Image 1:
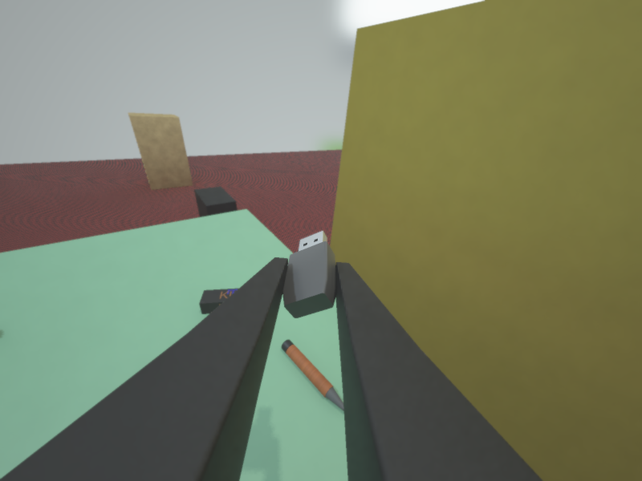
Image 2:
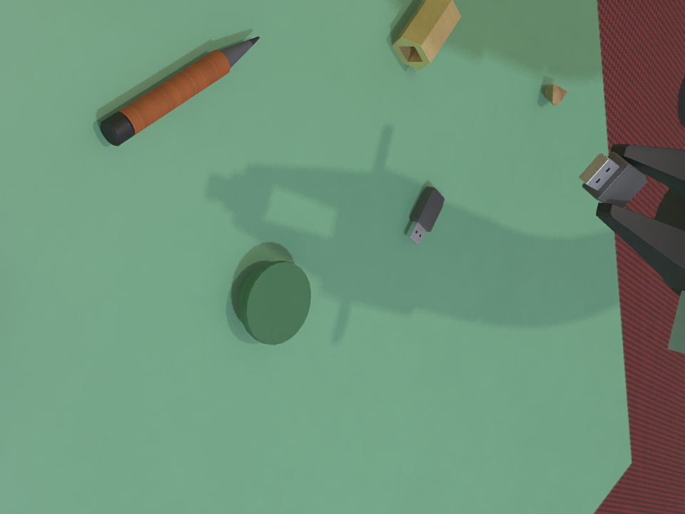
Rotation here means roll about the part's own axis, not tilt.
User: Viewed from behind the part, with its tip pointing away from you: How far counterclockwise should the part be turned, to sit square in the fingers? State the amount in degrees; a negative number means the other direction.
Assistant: -31
